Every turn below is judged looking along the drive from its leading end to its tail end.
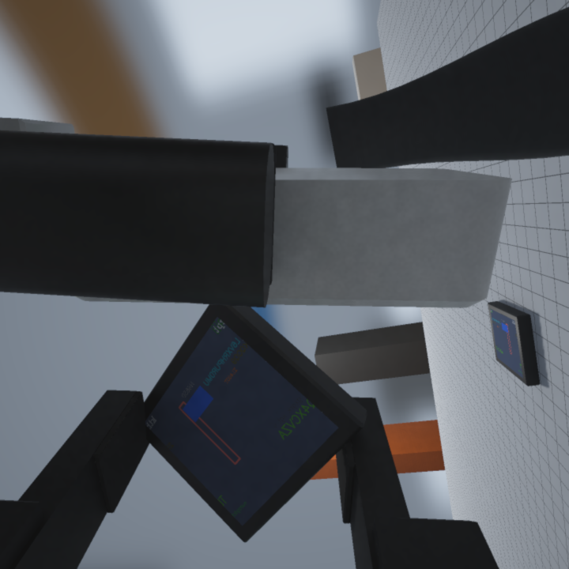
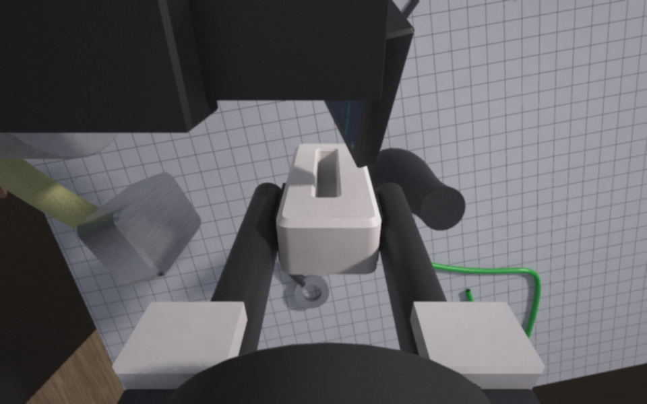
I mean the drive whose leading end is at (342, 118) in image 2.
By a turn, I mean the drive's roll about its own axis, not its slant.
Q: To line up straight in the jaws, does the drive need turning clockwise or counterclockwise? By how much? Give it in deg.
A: counterclockwise, 22°
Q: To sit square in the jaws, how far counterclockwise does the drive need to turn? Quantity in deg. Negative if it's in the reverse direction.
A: 22
